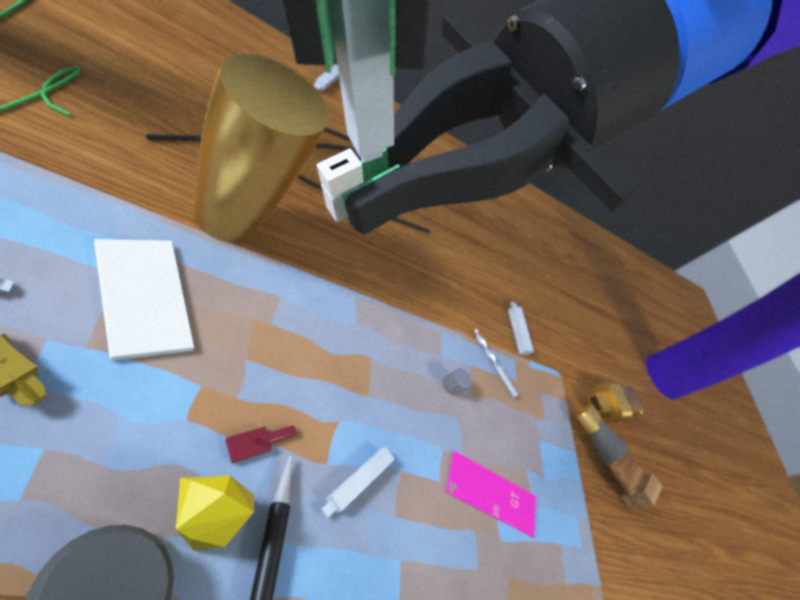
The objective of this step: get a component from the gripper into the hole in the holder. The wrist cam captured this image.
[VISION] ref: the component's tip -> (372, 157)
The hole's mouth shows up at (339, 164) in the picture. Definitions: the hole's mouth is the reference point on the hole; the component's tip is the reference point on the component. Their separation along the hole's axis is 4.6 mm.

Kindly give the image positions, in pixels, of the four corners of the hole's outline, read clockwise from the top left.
(328, 166), (347, 157), (350, 162), (331, 171)

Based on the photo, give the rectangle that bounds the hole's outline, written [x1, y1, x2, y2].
[328, 157, 350, 171]

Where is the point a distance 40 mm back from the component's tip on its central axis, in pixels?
(362, 32)

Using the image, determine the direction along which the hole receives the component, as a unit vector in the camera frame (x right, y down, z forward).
[-0.01, 0.40, 0.92]

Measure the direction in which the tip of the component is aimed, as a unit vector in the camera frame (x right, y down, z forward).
[0.00, 0.40, 0.92]

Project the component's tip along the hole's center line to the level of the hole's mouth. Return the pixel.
(372, 167)

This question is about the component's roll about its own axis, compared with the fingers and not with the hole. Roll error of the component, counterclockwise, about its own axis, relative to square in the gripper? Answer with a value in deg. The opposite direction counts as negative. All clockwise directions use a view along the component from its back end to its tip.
27.0

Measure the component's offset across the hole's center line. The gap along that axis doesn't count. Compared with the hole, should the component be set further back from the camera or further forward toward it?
Further back

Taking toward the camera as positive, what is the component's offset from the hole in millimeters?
2.6 mm

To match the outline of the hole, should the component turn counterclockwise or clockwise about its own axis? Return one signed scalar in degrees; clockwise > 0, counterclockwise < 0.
-7.1

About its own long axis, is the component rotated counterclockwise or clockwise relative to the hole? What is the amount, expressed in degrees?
clockwise, 7.1°

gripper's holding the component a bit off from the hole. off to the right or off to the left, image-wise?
to the right

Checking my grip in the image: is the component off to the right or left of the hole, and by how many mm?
Right, 10.2 mm

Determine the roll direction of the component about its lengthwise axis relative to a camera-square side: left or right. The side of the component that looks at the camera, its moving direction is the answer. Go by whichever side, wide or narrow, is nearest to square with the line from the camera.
right

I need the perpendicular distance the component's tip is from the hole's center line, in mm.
10.5 mm
